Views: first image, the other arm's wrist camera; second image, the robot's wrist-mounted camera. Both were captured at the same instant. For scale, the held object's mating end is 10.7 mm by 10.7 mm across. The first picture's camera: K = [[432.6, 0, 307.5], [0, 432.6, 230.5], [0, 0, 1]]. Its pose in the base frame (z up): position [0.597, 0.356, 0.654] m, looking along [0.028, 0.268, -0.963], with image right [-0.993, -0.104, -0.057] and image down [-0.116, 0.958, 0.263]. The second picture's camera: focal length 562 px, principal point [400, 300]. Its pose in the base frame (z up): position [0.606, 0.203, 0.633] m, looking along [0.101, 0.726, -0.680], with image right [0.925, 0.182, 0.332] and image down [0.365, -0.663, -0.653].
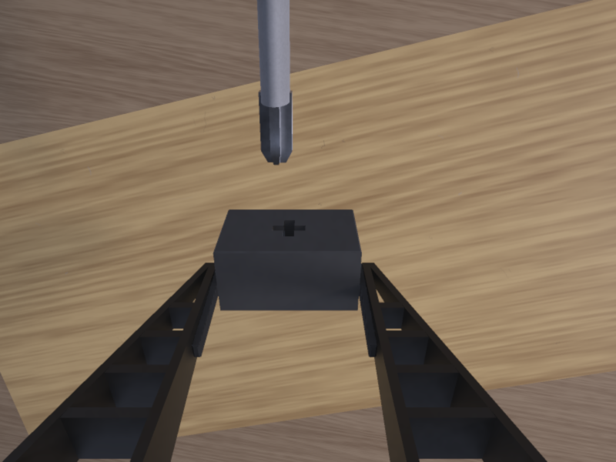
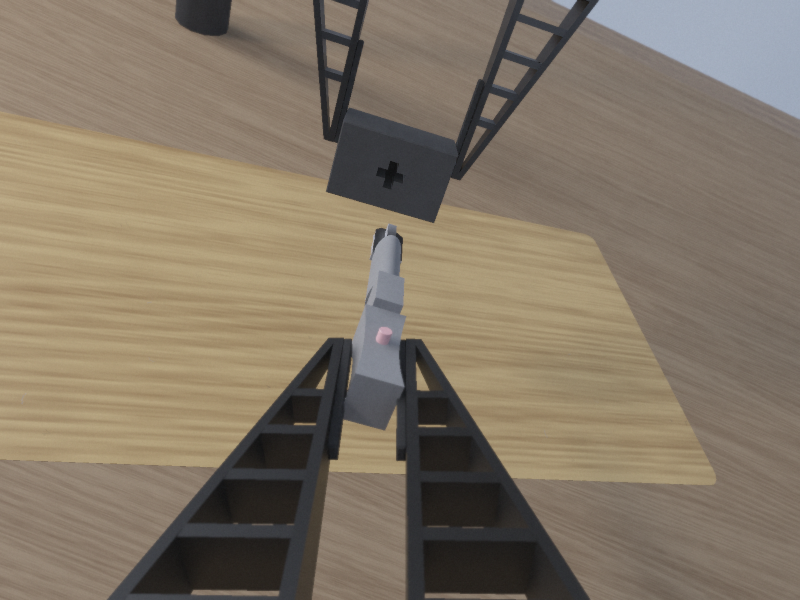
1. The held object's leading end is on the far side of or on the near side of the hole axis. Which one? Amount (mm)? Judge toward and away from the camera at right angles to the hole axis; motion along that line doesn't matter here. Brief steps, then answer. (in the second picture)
The second picture: tip at [388, 232], hole at [390, 175]
The first picture: tip at [277, 161], hole at [289, 228]
Let g be the gap along the axis, d the offset away from the second picture's camera, and s the offset to the right in the second picture
s ≈ 1.0 mm
In the second picture it looks 21.2 mm out along the axis: 0.32 g + 0.95 d - 0.01 s = 21.2
In the first picture it looks 23.2 mm out along the axis: 0.87 g + 0.48 d - 0.08 s = 23.2
Solving: g = 17.7 mm, d = 16.4 mm
Final answer: 16.4 mm to the far side
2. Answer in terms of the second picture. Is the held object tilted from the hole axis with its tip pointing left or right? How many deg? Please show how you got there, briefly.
Tip at [388, 232]
50 mm back along its center line: [381, 299]
If it were straight, that would be at [383, 299]
The difference has a component of 1.9 px left
At about 3.29 px/mm, that's 1.9 / 3.29 = 0.6 mm
Its tail end leans asin(0.6 / 50) = 1° that way, so its tip points right
Final answer: 1 deg right
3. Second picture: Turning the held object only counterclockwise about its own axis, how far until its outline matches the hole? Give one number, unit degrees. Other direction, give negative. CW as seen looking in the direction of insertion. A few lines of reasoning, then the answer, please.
Across its tip, its midline runs from [380, 229] to [396, 234]
Matched to the hole, that would run from [380, 230] to [396, 234]
So it's rolled about 2° clockwise
Final answer: 2
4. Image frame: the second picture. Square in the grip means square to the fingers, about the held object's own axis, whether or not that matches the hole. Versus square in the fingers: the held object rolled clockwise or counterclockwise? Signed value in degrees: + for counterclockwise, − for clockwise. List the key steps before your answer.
Across its tip, its midline runs from [380, 229] to [396, 234]
Square in the fingers, that would run from [380, 232] to [396, 232]
So it's rolled about 18° clockwise
Final answer: -18
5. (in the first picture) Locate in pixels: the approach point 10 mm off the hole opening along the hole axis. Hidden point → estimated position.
[288, 201]
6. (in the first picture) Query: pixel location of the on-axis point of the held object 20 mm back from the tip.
[275, 103]
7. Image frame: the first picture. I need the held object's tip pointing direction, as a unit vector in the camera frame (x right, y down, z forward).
[-0.01, 0.87, 0.49]
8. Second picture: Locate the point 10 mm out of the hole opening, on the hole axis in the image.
[390, 183]
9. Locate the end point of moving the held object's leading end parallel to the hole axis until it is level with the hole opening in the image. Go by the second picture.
[389, 214]
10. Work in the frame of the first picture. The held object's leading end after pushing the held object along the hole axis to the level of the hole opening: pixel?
[278, 207]
